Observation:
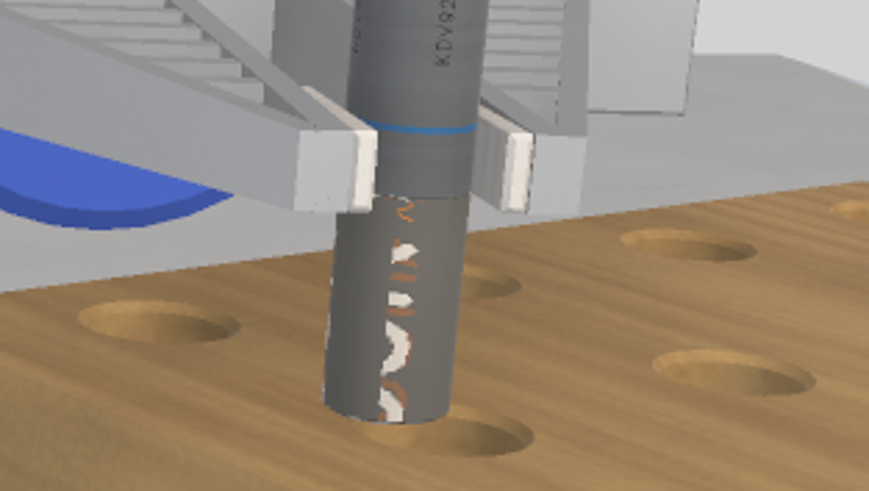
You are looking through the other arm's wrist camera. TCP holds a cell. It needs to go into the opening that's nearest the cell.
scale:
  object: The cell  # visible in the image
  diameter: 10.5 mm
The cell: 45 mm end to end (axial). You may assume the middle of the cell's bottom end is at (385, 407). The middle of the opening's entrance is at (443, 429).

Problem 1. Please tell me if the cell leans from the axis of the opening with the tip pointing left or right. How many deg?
0 degrees
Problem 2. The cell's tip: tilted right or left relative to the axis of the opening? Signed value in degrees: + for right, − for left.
0
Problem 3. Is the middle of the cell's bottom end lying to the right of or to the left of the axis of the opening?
Left
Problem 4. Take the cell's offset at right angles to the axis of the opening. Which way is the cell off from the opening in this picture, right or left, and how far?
Left, 4.9 mm
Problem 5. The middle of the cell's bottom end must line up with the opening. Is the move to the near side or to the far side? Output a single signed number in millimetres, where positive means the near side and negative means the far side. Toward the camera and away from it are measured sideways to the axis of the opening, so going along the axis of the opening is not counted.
-0.4
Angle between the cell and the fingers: 90 degrees
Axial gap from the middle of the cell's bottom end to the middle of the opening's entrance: 1.5 mm
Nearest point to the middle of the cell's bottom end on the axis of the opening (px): (445, 411)
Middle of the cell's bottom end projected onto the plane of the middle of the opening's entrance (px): (383, 424)
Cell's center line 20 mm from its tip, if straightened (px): (406, 165)
